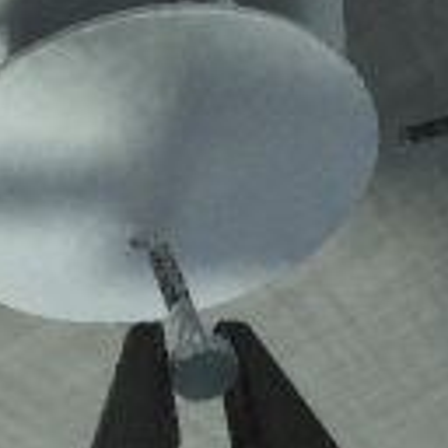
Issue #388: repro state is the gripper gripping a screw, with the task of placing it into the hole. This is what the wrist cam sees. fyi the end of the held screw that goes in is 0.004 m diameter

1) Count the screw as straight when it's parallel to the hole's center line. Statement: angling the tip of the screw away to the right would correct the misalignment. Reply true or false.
true

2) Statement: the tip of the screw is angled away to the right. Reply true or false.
false

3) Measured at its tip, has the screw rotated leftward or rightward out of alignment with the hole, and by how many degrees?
Leftward, 5.3°

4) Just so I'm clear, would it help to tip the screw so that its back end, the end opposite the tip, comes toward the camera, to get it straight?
No

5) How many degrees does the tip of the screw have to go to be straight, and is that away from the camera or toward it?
19.4°, toward the camera

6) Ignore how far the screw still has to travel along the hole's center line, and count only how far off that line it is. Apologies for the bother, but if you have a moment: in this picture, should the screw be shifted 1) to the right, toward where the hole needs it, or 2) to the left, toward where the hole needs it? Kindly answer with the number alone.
2

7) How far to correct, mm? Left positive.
2.0 mm

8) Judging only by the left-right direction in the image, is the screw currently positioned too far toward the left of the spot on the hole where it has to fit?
No
